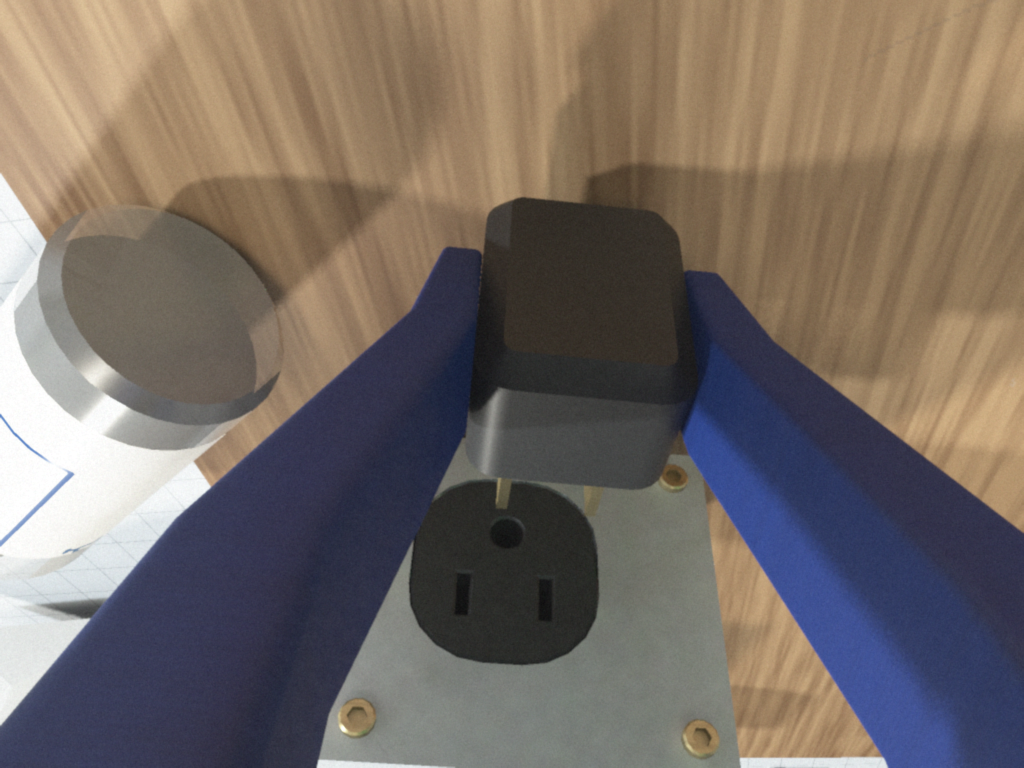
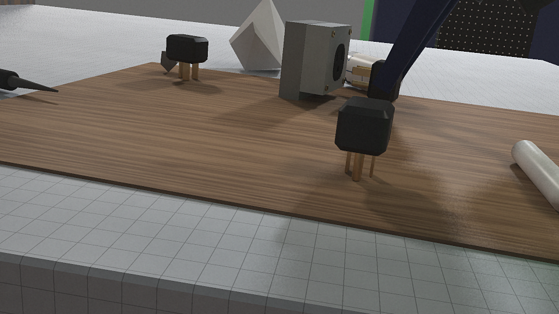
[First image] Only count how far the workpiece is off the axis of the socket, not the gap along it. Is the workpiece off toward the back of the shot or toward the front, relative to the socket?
Toward the back
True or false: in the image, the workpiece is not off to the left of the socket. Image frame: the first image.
True
